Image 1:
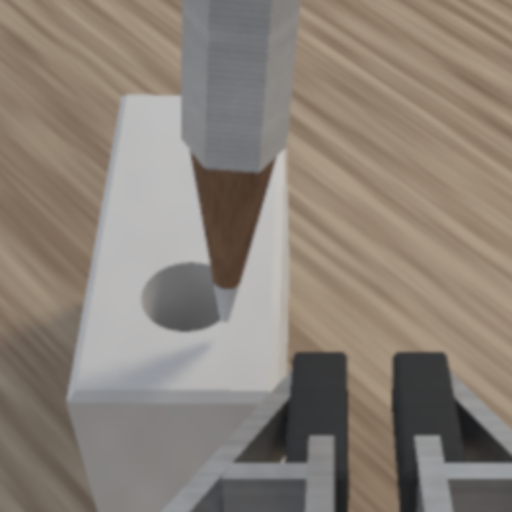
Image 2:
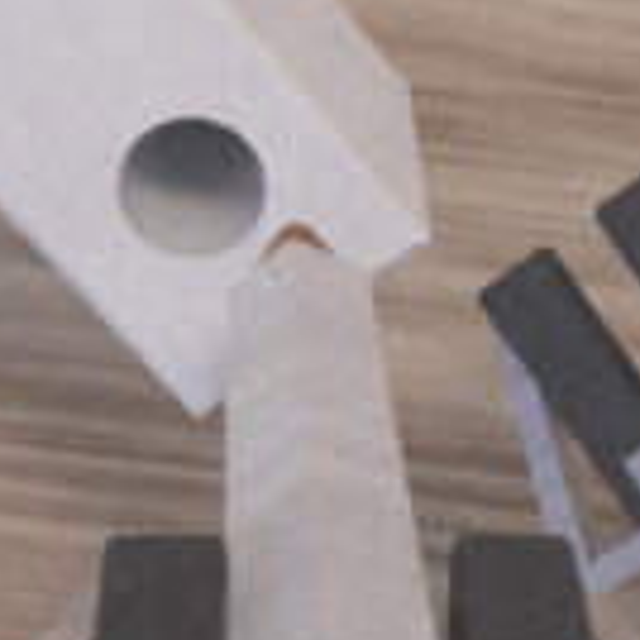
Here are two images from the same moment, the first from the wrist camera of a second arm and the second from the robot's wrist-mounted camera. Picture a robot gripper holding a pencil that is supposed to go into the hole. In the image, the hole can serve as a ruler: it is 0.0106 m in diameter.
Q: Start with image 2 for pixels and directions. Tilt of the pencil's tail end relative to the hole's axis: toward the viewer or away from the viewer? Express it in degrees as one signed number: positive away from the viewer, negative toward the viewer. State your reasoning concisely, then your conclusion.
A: If it were straight, the pencil would be seen about 21° from end-on
It's seen about 14° from end-on
Its tail end leans 21 - 14 = 7° toward the viewer, so its leading end points away from the viewer
Answer: -7
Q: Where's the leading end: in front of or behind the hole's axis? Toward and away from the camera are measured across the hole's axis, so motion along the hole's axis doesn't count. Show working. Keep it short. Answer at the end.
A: Image 2: leading end at (294, 222), hole at (192, 189)
Image 1: leading end at (224, 319), hole at (188, 296)
Let g be the gap along the axis, d the offset away from image 2's camera, and s the offset to the right in image 2
s ≈ 7.3 mm
In image 2 it looks 1.7 mm out along the axis: 0.35 g + 0.93 d - 0.05 s = 1.7
In image 1 it looks -2.9 mm out along the axis: 0.68 g - 0.46 d - 0.57 s = -2.9
Solving: g = 2.7 mm, d = 1.2 mm
Answer: behind
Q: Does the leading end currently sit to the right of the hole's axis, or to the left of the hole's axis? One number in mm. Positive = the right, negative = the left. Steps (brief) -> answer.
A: Leading end at (294, 222), hole at (192, 189)
Gap along the axis ≈ 2.7 mm
Pushed straight in, it lands at (293, 208)
Its miss has a component of 102.2 px to the right
Scale that way ≈ 14.09 px/mm
Offset = 102.2 / 14.09 = 7.3 mm
Answer: +7.3
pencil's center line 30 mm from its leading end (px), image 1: (237, 76)
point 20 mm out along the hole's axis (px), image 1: (171, 159)
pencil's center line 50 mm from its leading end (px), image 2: (317, 467)
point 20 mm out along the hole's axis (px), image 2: (183, 300)
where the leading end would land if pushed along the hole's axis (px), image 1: (226, 335)
